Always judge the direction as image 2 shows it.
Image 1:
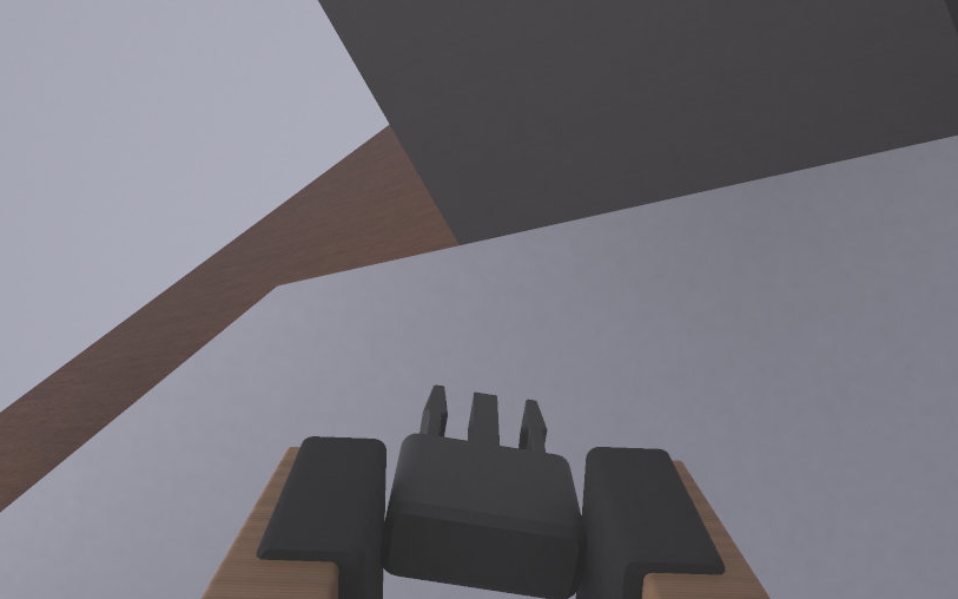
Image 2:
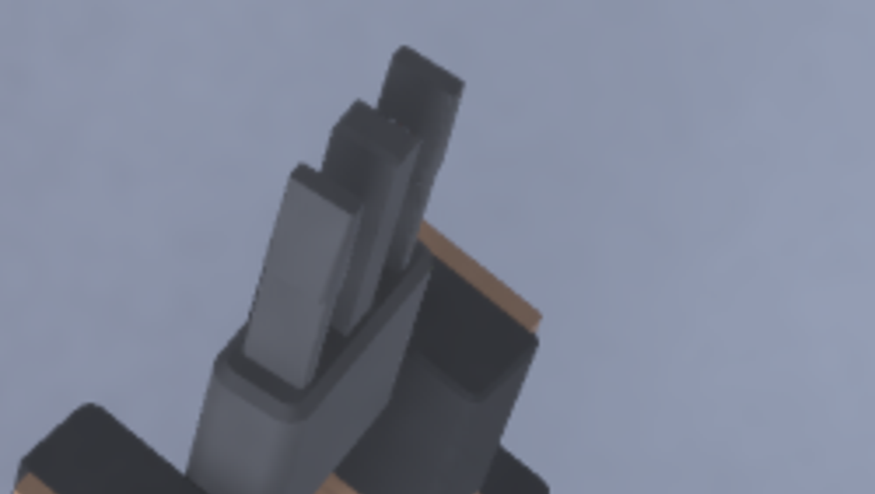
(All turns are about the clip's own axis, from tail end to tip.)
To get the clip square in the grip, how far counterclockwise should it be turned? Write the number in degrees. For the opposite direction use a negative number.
-7
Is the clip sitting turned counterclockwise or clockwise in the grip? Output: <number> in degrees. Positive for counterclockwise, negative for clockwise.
7
